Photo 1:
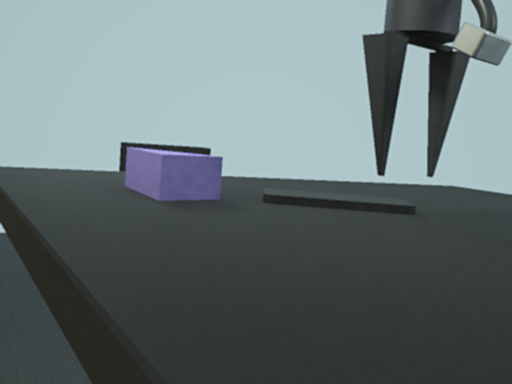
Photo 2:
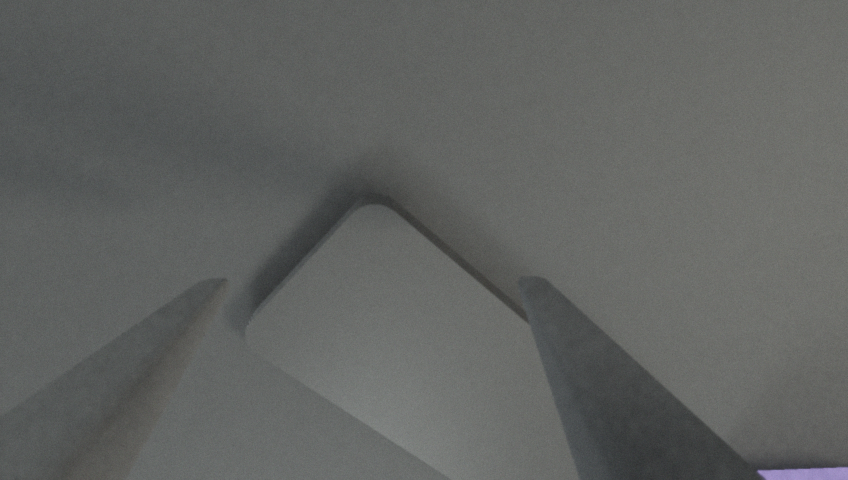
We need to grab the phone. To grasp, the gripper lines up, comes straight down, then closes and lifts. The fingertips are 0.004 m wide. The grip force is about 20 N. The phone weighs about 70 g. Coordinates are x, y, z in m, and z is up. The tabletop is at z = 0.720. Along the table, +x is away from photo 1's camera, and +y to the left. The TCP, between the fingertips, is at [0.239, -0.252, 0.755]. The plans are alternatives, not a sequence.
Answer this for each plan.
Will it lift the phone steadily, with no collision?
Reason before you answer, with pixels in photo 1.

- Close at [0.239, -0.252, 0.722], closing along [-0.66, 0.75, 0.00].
Open fingertips: [379, 212] and [424, 210]
Their height above the table: 0.002 m
Way in: clear.
The fingers overlap it by 0.007 m from their tips.
They meet a corner or a slope.
That's too steep for friction to hold.
Answer: No

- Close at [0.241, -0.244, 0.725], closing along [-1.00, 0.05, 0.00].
Open fingertips: [401, 211] and [388, 203]
Their height above the table: 0.005 m
Way in: a finger hits the phone at [386, 199].
Answer: No
